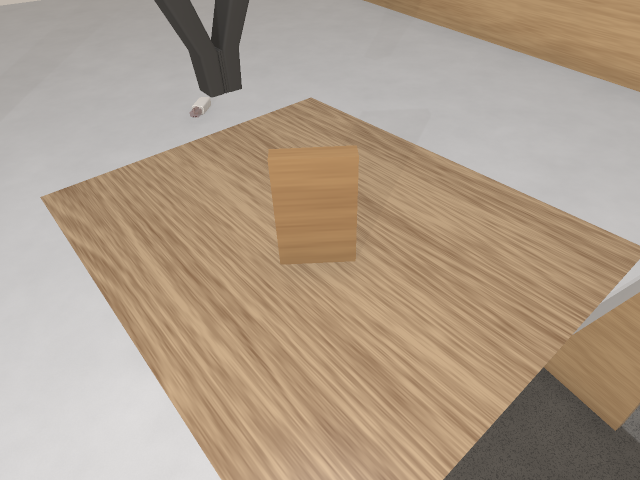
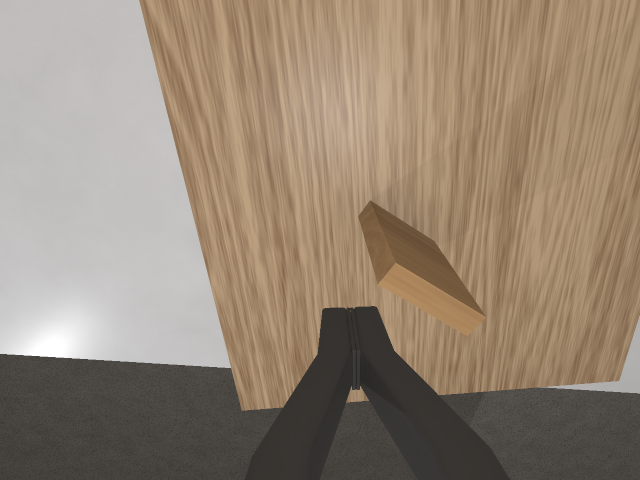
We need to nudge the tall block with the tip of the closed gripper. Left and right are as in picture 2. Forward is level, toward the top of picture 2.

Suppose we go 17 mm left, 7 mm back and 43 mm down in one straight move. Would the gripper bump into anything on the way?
No.
